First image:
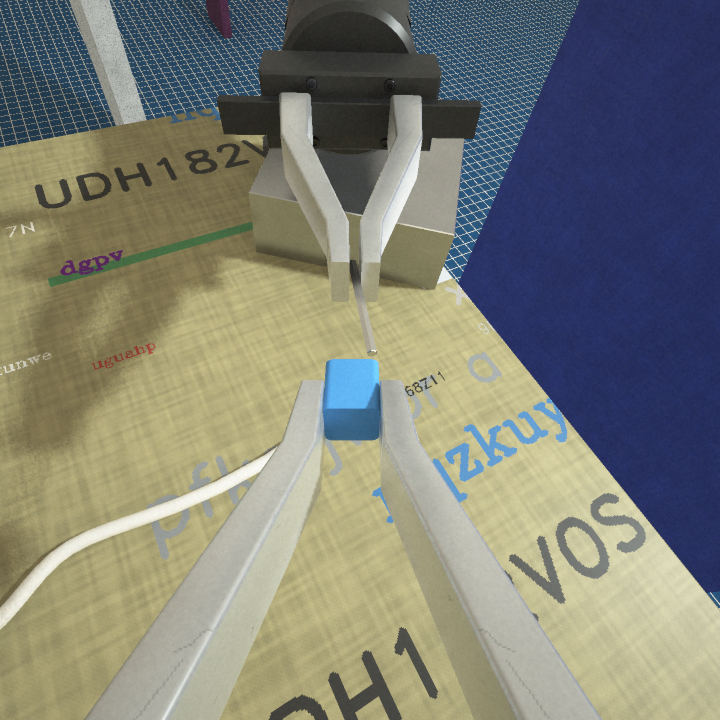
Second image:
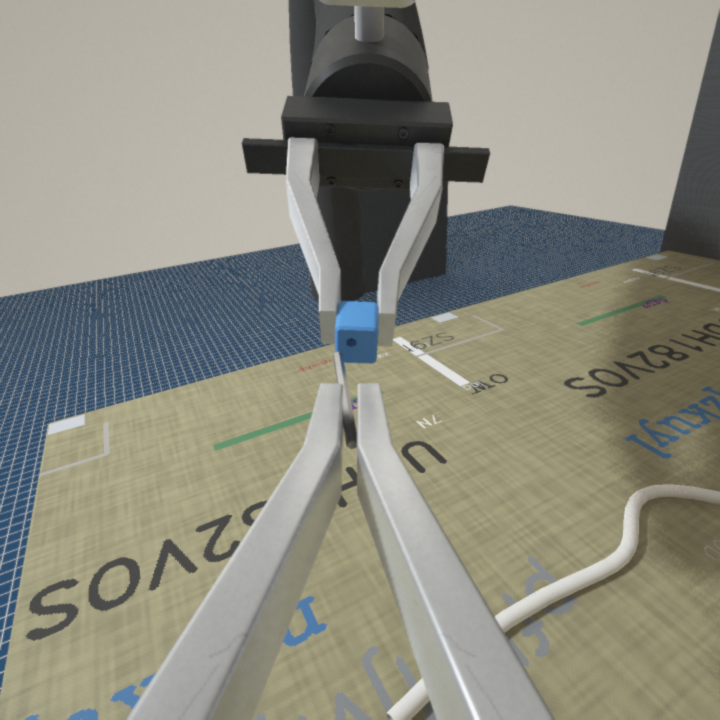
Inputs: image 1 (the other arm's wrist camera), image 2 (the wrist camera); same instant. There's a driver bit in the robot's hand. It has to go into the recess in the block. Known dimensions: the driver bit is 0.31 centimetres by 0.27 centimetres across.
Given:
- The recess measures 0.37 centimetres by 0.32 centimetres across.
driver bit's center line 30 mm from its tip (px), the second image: (348, 421)
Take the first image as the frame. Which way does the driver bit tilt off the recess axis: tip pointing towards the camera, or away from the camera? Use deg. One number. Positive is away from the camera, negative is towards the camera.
4
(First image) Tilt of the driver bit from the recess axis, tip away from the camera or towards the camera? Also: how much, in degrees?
away, 4°
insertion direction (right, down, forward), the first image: [0.00, 0.76, -0.65]
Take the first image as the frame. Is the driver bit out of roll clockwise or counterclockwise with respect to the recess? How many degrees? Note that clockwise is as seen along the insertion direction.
Hard to tell from this view: somewhere between 34° clockwise and 4° clockwise. I'd look again from closer, or from another side.
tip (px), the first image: (372, 353)
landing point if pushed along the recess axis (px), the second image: (339, 343)
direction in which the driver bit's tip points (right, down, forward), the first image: [0.16, 0.78, -0.60]
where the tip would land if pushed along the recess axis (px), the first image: (372, 371)
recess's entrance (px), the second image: (351, 342)
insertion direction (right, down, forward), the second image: [0.03, -0.61, 0.79]
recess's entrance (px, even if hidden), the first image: (358, 370)
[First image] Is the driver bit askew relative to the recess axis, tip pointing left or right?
right
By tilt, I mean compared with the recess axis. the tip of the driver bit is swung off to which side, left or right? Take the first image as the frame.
right
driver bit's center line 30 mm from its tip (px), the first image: (356, 280)
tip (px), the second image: (337, 355)
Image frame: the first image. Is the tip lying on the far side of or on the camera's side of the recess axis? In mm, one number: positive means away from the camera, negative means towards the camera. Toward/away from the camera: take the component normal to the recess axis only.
0
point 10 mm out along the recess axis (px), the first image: (358, 343)
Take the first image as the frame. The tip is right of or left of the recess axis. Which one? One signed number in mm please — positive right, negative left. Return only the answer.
4
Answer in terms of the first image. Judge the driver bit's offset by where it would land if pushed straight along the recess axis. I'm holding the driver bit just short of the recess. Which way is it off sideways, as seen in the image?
Right.
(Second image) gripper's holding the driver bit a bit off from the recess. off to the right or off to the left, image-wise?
to the left
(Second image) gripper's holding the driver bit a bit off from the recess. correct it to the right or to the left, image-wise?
to the right
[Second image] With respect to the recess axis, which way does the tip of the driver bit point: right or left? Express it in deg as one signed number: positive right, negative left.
-9
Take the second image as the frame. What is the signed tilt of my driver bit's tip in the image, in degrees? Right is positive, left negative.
-9°
